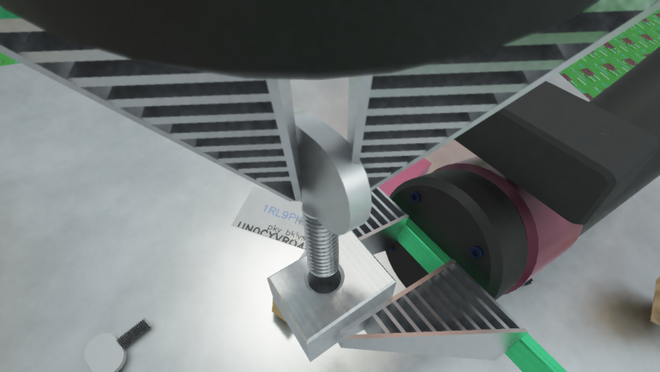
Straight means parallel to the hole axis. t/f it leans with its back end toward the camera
false

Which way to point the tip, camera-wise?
Away from the camera.
